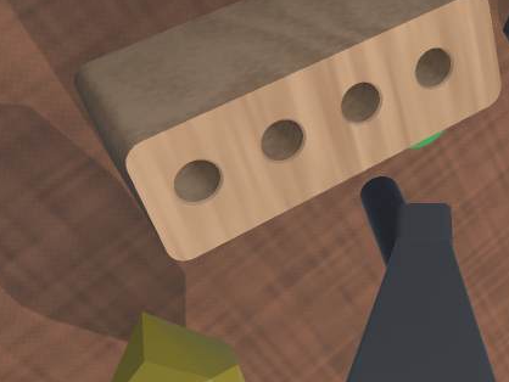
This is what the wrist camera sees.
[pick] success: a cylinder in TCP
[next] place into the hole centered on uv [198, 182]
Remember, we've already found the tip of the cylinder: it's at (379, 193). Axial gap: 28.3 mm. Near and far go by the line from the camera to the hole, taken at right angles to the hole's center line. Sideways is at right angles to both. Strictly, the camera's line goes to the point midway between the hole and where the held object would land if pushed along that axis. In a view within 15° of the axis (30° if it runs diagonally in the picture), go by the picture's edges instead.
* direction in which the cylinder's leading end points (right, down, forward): [-0.28, -0.47, 0.84]
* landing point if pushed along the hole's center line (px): (319, 139)
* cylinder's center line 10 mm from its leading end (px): (390, 220)
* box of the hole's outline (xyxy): [174, 160, 221, 203]

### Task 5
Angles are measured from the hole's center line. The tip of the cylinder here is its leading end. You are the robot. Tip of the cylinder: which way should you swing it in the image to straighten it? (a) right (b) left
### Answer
b
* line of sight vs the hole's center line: 32 deg
